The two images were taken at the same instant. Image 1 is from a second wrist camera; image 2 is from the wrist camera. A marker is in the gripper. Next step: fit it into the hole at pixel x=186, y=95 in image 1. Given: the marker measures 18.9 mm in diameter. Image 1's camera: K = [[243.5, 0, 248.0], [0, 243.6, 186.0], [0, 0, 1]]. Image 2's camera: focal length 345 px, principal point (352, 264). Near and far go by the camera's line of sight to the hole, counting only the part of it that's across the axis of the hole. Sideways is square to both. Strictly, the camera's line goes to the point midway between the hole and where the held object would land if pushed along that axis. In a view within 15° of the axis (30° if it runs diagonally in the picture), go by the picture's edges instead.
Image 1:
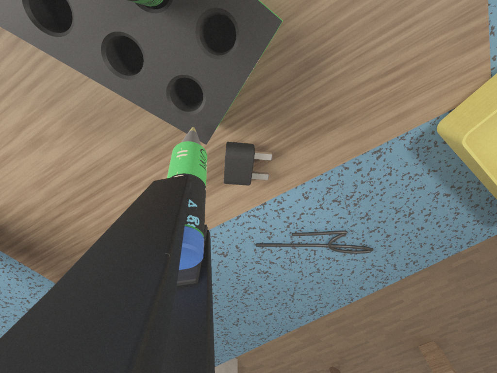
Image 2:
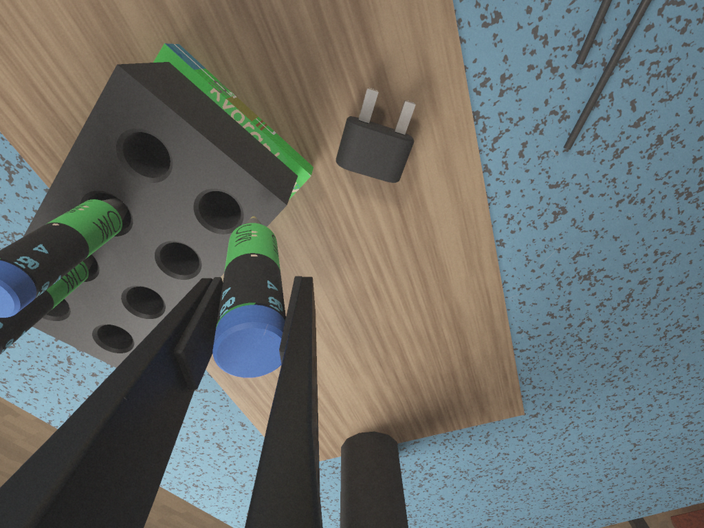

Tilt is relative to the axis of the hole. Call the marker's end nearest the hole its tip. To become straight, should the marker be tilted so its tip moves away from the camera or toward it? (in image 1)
It should be tilted so its tip moves away from the camera.

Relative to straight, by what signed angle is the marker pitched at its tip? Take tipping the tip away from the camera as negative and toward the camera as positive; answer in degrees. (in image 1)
+8°

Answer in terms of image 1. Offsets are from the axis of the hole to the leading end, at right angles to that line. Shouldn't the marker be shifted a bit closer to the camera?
Yes

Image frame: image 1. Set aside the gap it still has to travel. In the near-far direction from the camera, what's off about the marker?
It's too far from the camera.

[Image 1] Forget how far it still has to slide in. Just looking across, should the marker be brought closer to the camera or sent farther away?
closer

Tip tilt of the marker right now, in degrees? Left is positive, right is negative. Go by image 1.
+10°

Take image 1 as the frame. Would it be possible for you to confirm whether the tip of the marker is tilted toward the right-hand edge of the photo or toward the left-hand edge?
It is tilted toward the left-hand edge.

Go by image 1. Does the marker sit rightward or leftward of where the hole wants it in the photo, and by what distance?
Rightward, 13 mm

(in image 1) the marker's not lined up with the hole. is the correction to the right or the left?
to the left
